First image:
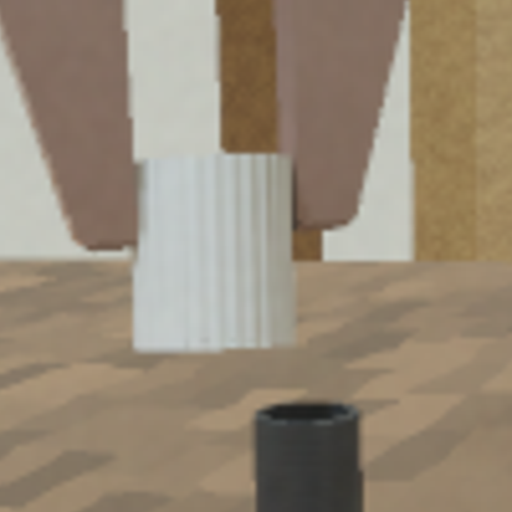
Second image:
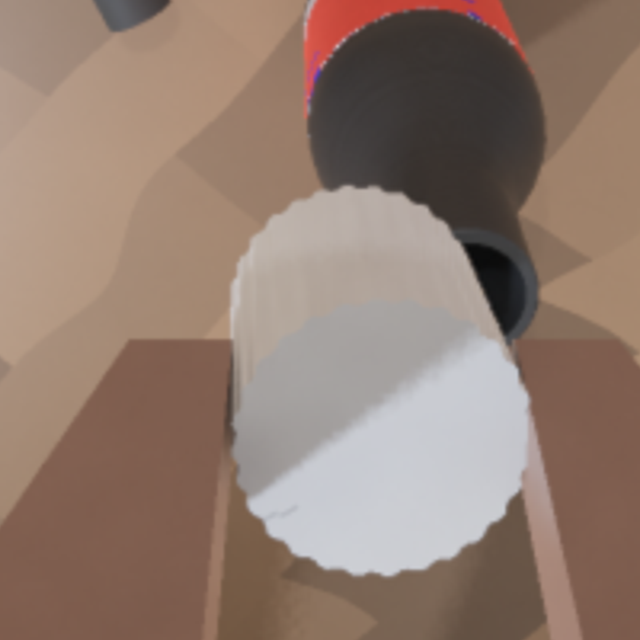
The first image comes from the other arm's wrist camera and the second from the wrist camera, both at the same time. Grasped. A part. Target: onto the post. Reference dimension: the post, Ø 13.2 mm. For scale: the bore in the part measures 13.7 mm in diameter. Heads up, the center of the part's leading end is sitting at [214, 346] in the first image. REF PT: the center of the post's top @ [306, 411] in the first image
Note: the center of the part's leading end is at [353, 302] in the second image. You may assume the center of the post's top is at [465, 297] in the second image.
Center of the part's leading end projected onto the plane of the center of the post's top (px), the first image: [216, 411]

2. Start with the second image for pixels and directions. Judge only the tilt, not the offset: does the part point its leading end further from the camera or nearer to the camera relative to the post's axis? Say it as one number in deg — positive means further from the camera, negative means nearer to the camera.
7

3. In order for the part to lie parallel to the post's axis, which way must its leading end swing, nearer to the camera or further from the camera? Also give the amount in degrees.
7° nearer
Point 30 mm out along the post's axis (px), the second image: [517, 527]
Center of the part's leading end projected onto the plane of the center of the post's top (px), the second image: [349, 252]
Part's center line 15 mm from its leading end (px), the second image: [371, 388]
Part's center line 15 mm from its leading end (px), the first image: [211, 222]

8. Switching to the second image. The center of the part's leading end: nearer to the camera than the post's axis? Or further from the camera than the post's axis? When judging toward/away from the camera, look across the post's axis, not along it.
Nearer

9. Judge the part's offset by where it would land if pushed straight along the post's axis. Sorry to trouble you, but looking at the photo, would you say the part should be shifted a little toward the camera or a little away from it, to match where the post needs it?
away
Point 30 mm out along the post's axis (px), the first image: [299, 161]

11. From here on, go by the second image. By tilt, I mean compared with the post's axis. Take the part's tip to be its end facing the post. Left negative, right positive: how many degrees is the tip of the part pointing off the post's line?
-4°

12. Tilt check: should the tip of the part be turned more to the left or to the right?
right
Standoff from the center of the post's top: 0.0082 m

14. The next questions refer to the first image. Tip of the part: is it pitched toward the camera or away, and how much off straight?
Toward, 7°

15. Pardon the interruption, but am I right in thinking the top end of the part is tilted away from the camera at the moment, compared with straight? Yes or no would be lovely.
Yes

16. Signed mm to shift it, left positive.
-10.9 mm
